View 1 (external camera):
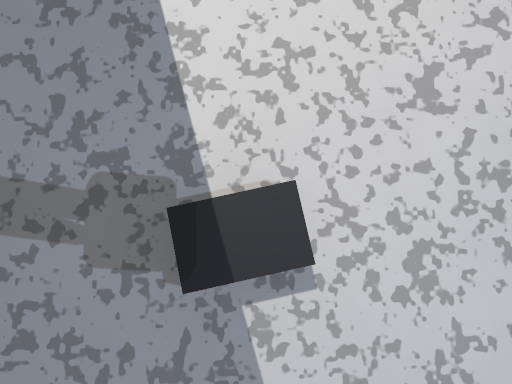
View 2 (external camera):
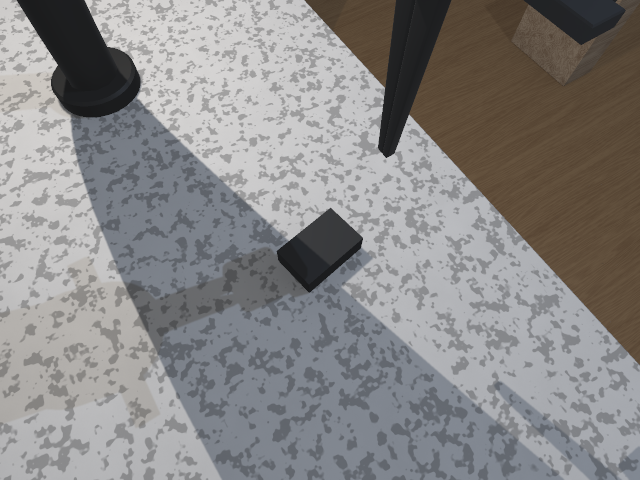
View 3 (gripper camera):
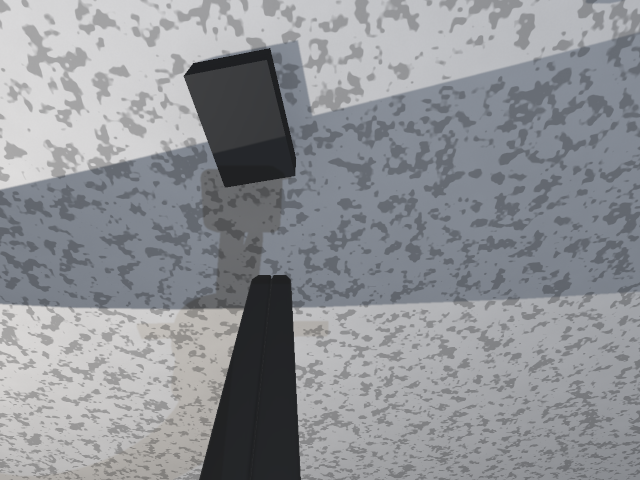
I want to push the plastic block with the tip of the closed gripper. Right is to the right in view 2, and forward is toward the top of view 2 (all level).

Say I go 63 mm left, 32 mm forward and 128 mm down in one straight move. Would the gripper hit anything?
No.
